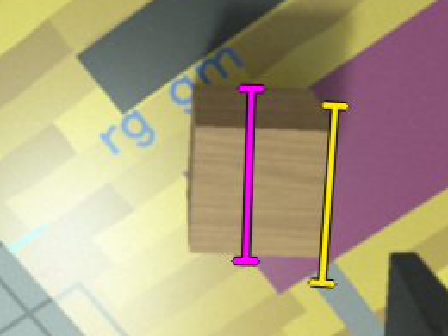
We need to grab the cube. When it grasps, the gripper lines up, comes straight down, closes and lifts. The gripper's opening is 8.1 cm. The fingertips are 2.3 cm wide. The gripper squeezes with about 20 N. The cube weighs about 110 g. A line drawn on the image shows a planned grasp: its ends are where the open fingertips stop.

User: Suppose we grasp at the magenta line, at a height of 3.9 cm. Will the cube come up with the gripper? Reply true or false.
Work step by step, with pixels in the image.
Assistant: Open fingertips: (245, 261) and (251, 88)
Way in: clear.
The fingers overlap it by 1.7 cm from their tips.
Width at the pads: 5.6 cm
Once gripped, the pads press on it head-on.
Weight: about 110 g
Center of mass: (253, 165), 0.3 cm horizontally from the middle of where it's gripped
The pads can hold that.
Answer: true
